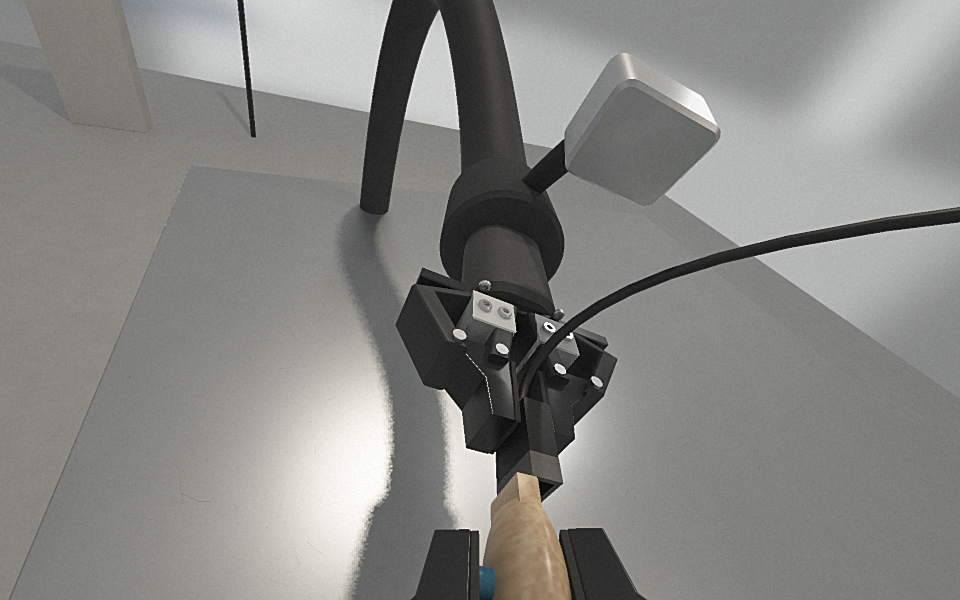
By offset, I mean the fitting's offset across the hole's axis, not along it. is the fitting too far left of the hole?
yes

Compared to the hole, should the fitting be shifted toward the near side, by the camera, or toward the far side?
Toward the far side, 5.1 mm.

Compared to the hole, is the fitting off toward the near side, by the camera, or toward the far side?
Toward the near side, 5.1 mm.
